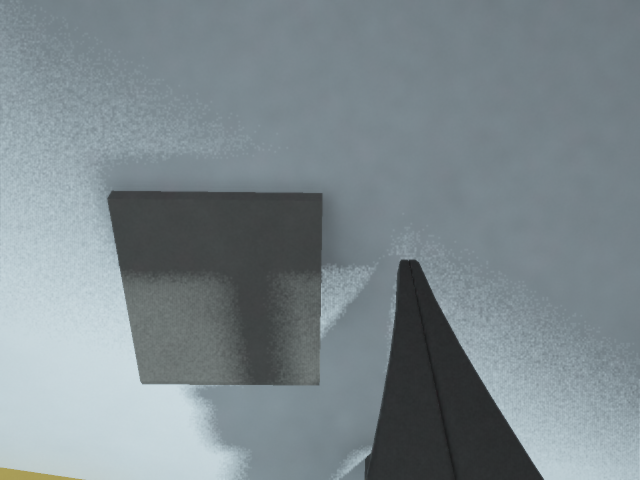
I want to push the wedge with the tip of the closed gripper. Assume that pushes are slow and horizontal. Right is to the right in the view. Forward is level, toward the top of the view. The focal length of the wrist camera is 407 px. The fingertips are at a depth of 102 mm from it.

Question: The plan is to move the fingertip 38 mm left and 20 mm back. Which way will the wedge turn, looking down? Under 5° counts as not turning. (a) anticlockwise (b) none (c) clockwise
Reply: c

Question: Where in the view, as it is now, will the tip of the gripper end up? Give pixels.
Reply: [265, 311]

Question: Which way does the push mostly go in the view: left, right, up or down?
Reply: left

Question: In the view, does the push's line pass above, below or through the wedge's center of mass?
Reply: Below it

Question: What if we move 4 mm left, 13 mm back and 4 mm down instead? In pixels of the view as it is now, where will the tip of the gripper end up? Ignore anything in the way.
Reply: [383, 283]

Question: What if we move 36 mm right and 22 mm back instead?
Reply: [519, 313]

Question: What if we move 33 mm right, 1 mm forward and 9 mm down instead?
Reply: [526, 235]
